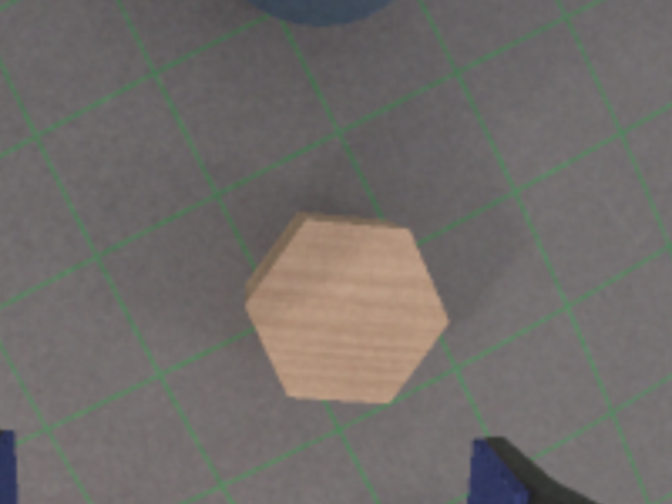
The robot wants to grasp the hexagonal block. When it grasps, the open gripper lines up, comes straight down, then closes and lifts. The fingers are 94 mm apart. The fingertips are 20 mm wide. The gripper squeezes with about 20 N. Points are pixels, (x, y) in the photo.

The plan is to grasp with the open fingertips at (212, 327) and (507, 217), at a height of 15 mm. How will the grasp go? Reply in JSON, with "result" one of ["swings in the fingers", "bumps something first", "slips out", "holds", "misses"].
{"result": "holds"}
